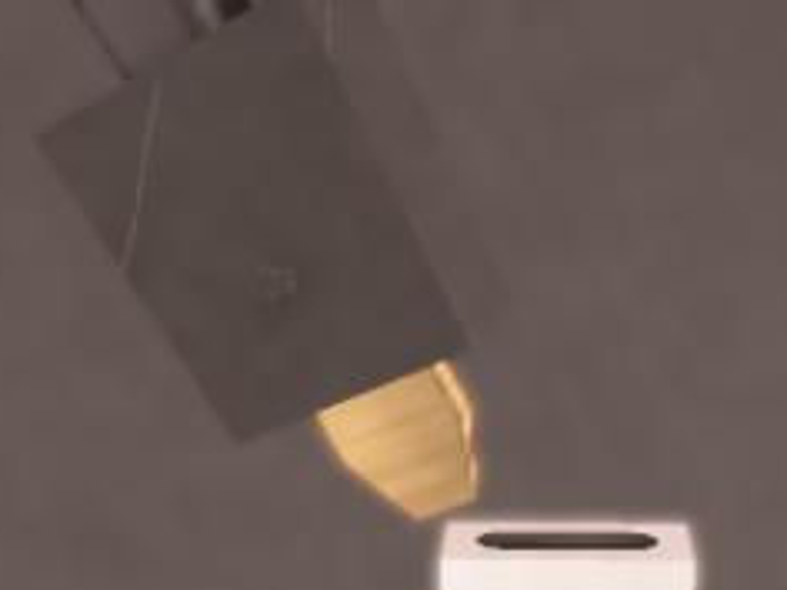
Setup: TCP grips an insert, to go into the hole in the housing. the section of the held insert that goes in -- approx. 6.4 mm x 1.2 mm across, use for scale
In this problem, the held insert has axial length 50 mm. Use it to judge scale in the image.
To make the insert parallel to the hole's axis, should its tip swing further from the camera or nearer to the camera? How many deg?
nearer, 1°
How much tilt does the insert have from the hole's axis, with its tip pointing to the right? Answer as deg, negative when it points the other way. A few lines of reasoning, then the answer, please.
Tip at (446, 507)
10 mm back along its center line: (317, 275)
If it were straight, that would be at (440, 245)
The difference has a component of 123.8 px to the left
At about 27.09 px/mm, that's 123.8 / 27.09 = 4.6 mm
Its back end leans asin(4.6 / 10) = 27° that way, so its tip points to the right
Answer: 27
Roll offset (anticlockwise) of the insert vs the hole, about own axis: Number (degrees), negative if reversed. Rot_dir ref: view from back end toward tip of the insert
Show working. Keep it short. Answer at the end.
Across its tip, its midline runs from (415, 517) to (477, 496)
Matched to the hole, that would run from (412, 523) to (480, 490)
So it's rolled about 22° clockwise
Answer: -22
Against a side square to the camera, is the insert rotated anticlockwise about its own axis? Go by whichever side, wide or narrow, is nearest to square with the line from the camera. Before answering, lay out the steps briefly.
Across its tip, its midline runs from (415, 517) to (477, 496)
Square to the camera, that would run from (412, 525) to (479, 488)
So it's rolled about 34° clockwise
Answer: no
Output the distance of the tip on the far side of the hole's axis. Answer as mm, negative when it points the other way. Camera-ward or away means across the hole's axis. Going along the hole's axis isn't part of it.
0.2
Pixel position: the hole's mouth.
(567, 540)
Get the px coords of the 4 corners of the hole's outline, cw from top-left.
(486, 533), (648, 535), (650, 547), (484, 546)
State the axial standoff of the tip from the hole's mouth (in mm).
1.3 mm
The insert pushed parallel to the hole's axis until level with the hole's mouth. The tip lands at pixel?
(446, 539)
